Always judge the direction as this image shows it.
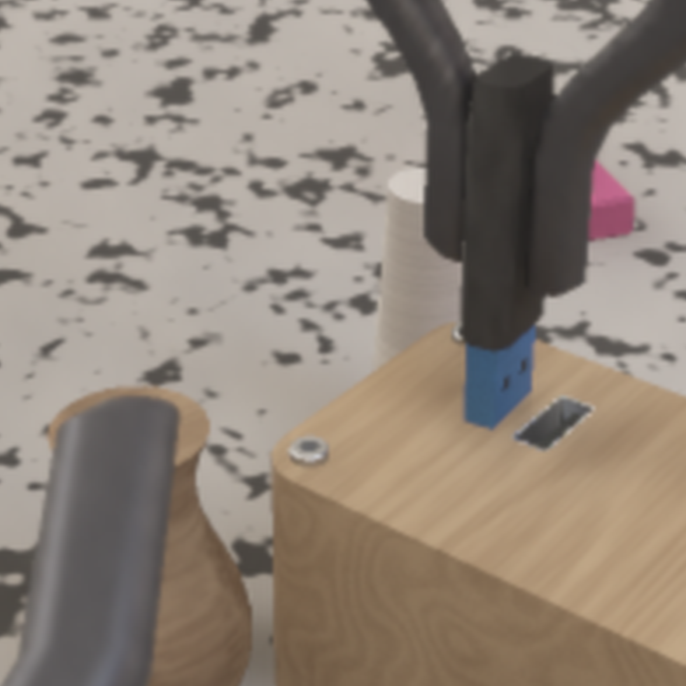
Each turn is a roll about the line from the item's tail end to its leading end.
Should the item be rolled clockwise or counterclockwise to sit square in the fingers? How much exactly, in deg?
clockwise, 11 degrees
